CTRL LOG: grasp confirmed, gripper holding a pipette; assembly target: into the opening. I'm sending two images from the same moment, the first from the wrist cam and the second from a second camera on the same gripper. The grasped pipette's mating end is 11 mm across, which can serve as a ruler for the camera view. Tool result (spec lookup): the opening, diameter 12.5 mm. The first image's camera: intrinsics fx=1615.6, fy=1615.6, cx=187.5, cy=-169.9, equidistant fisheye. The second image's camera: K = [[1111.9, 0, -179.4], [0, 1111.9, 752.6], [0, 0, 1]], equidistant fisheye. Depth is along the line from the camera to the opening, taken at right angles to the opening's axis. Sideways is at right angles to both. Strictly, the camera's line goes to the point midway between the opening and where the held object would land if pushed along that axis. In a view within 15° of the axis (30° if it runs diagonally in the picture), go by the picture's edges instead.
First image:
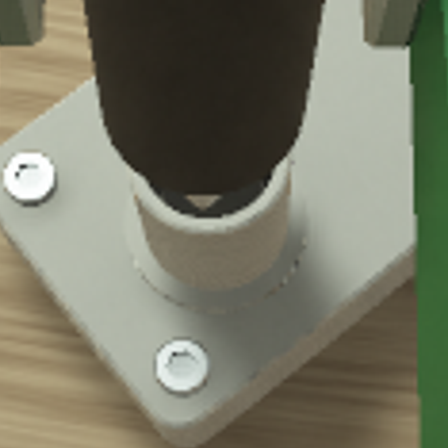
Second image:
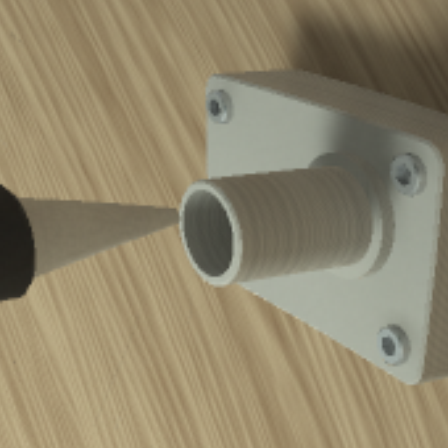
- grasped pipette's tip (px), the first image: [202, 195]
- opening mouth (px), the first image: [208, 152]
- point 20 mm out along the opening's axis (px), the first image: [201, 78]
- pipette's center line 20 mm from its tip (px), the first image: [203, 116]
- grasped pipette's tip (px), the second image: [175, 216]
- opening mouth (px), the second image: [207, 233]
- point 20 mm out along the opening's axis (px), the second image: [81, 254]
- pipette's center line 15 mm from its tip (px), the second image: [72, 230]
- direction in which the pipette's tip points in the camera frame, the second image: [0.96, -0.28, 0.09]
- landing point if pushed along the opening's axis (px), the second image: [225, 209]
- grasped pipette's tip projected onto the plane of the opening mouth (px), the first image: [205, 219]

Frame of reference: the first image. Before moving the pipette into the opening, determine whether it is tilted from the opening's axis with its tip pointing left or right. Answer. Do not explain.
left

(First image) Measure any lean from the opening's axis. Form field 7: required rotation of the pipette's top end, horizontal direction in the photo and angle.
Left, 2°

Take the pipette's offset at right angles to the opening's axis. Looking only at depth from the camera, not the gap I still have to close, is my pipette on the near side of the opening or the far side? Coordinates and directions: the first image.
It's on the near side.

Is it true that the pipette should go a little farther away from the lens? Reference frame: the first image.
Yes
